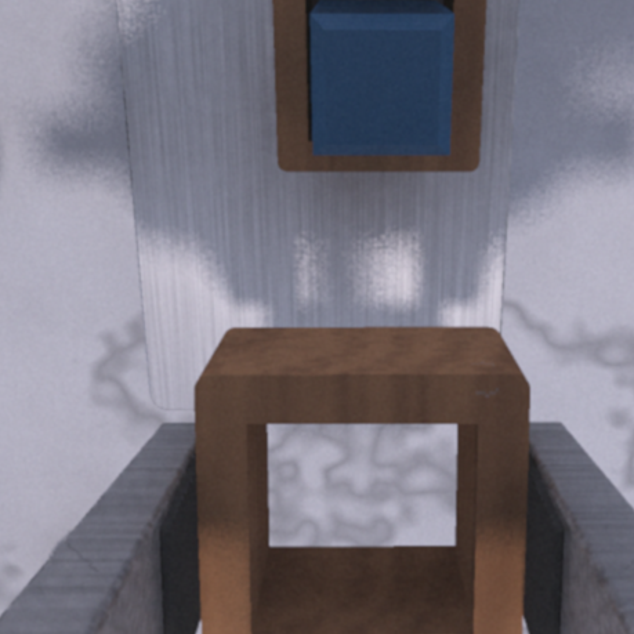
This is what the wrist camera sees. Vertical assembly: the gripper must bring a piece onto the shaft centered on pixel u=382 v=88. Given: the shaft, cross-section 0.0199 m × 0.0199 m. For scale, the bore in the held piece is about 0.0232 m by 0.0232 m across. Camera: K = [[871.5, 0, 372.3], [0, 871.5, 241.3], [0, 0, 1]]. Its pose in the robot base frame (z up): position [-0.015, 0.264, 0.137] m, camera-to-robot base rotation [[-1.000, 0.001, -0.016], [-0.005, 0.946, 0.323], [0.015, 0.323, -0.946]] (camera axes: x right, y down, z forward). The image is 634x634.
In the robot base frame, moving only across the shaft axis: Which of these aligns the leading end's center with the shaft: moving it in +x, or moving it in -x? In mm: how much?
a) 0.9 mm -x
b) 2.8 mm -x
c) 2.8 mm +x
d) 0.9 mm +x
b
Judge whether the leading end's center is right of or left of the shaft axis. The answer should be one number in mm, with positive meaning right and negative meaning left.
-4.7
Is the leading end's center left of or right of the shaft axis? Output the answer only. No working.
Left
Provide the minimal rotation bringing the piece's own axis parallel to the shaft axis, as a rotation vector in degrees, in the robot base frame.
[-9, 0, 0]
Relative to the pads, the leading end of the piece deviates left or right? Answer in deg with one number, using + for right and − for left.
0
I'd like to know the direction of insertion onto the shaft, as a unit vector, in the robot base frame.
[0.00, 0.00, -1.00]
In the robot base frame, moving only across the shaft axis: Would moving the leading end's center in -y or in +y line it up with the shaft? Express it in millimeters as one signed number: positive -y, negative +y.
40.8
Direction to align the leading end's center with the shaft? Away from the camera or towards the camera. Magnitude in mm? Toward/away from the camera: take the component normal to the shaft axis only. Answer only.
40.6 mm towards
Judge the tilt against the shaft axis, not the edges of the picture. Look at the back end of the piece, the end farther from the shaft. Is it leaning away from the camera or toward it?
Toward it
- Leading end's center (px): (362, 458)
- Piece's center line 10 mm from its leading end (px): (362, 495)
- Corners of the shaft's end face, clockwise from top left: (324, 29), (441, 30), (437, 144), (325, 144)
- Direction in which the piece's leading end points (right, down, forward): [-0.01, -0.16, 0.99]
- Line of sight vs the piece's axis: 23°
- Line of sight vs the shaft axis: 9°
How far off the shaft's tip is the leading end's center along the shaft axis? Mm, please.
Hard to tell when looking along the axis: roughly 26 to 40 mm. A look from the side would help.
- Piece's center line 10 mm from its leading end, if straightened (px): (362, 508)
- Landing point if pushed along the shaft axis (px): (361, 353)
